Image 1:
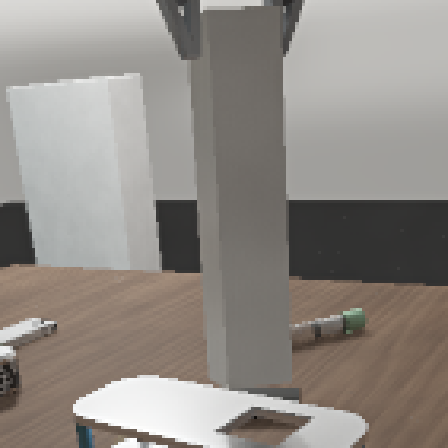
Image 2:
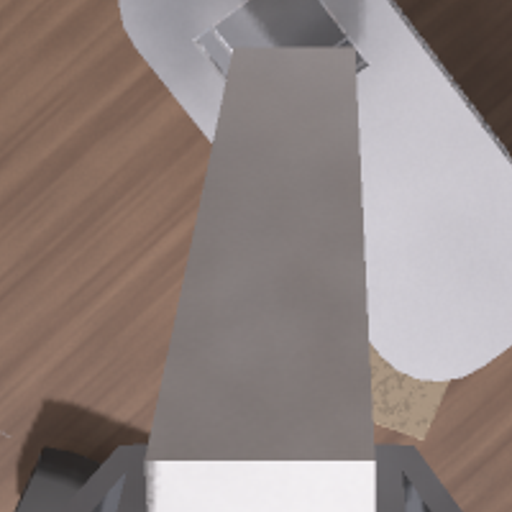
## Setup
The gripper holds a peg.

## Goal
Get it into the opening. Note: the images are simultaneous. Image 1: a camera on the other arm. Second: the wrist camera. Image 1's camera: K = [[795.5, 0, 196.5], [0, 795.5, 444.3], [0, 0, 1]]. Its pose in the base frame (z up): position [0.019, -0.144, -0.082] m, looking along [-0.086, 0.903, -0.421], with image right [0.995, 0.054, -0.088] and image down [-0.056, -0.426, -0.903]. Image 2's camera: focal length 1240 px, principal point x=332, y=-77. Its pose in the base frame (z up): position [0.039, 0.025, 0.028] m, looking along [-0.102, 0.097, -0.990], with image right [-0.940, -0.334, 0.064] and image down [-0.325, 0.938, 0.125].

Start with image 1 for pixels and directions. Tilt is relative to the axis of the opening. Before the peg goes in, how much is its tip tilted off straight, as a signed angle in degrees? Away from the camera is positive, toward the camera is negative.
-9°
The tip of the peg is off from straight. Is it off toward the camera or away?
toward
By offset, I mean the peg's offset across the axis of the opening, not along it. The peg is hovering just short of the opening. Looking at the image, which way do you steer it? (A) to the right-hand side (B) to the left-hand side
A
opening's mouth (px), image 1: x=264, y=424
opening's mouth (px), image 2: x=281, y=52
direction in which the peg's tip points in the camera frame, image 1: [0.07, 0.96, 0.28]
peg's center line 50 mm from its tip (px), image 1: x=240, y=199
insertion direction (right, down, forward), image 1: [0.09, 0.90, 0.42]
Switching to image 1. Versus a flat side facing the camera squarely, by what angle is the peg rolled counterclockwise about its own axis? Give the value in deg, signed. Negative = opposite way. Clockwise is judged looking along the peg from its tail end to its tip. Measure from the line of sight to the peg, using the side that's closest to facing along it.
19
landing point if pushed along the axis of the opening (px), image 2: x=292, y=84
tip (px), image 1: x=249, y=380
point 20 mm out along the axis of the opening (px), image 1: x=260, y=359
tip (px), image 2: x=294, y=104
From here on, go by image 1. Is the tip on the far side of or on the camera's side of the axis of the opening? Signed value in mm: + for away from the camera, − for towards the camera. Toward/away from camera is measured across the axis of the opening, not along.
5
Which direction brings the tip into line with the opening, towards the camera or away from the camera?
towards
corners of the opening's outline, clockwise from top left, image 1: x=215, y=431, x=253, y=406, x=312, y=418, x=275, y=445
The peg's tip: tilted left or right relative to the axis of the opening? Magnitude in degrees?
left, 1°
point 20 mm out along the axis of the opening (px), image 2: x=284, y=82
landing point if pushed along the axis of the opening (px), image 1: x=251, y=419
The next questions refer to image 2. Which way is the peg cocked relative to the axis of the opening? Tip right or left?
right
